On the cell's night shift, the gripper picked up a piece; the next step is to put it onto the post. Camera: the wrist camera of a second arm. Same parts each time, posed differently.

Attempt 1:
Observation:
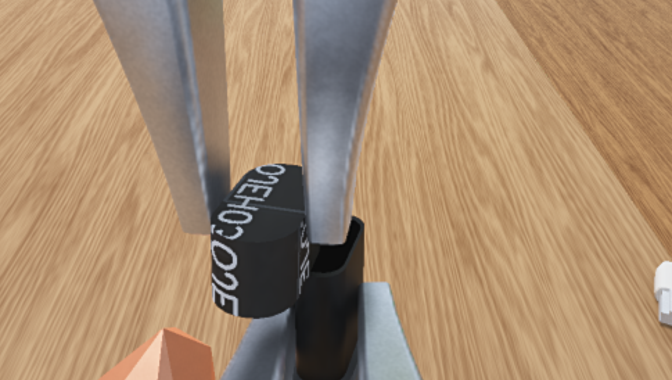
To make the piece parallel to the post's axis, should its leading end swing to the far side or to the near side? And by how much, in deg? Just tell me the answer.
1 deg to the near side
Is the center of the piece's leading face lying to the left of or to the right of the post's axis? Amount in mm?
11.7 mm left
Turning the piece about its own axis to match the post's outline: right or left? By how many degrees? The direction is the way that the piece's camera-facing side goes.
3 deg left
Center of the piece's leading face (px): [269, 268]
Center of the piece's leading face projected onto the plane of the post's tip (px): [269, 271]

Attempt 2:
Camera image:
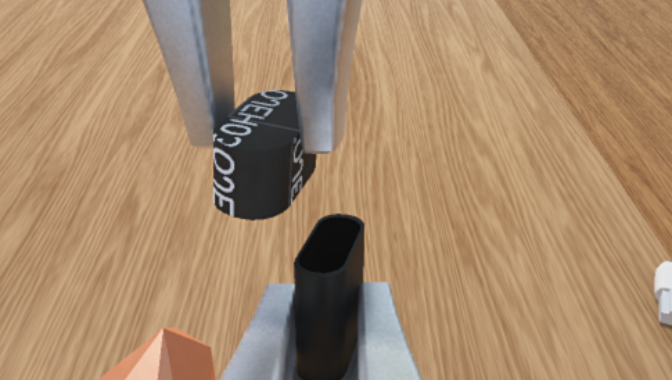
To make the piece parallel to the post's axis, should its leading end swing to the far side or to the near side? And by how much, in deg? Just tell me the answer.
4 deg to the near side
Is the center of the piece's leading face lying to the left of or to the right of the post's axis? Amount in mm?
12.4 mm left
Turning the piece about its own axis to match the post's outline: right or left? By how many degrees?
1 deg right
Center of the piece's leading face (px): [267, 182]
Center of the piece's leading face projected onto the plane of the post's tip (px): [268, 226]

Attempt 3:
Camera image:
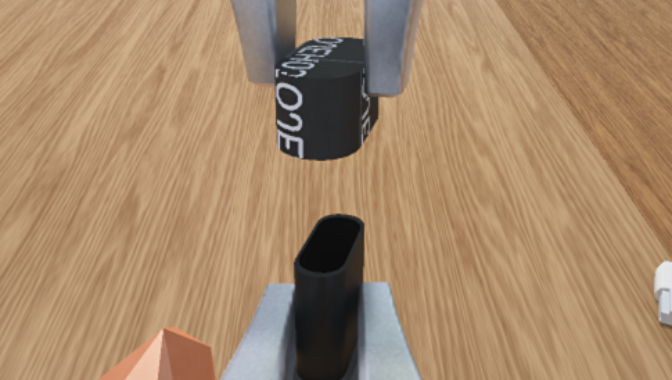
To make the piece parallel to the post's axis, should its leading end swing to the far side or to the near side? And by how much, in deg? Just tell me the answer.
0 deg
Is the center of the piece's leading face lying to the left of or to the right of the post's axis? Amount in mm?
0.0 mm
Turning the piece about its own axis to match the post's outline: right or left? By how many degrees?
0 deg
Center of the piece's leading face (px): [330, 129]
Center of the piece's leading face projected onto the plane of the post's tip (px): [331, 242]

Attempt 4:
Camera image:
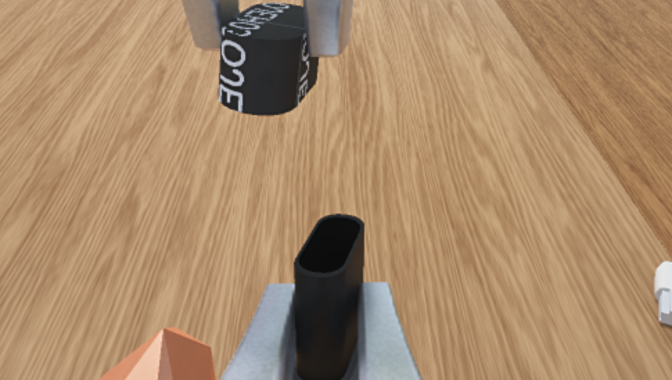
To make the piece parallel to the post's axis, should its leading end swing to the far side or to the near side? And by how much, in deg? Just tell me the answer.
3 deg to the near side
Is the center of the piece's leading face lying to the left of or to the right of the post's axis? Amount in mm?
11.4 mm left
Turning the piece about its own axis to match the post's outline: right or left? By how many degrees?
3 deg left
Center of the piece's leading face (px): [270, 89]
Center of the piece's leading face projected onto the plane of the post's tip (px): [274, 216]

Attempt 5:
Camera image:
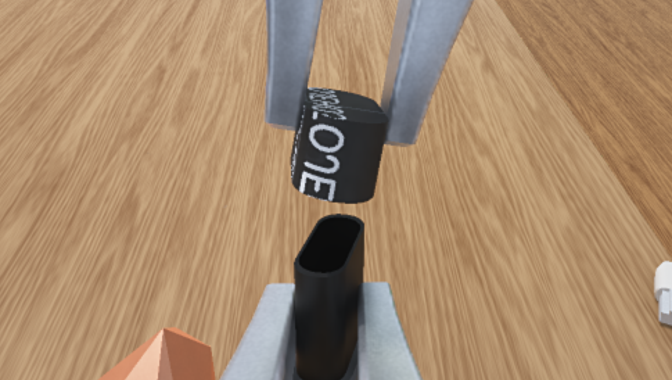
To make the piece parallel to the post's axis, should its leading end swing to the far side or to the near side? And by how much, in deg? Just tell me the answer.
9 deg to the far side
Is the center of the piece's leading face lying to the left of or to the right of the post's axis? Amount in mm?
0.2 mm left
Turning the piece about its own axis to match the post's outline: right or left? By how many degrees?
20 deg left
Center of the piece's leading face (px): [329, 176]
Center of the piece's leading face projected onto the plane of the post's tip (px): [330, 243]

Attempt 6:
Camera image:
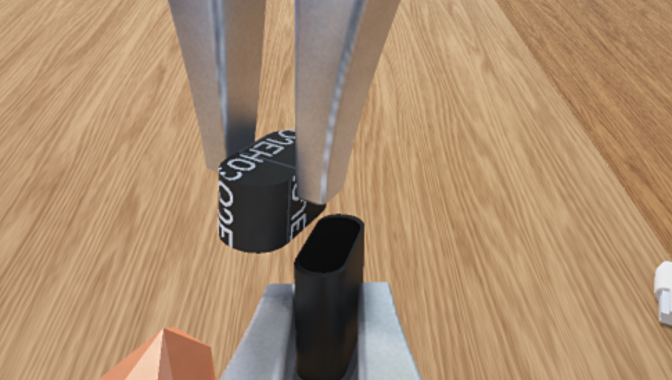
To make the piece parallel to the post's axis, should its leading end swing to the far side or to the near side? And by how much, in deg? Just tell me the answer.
1 deg to the near side
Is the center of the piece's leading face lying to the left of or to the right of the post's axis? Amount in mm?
11.1 mm left
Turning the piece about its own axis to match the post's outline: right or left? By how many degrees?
12 deg right
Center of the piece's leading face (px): [275, 217]
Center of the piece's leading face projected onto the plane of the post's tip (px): [275, 220]
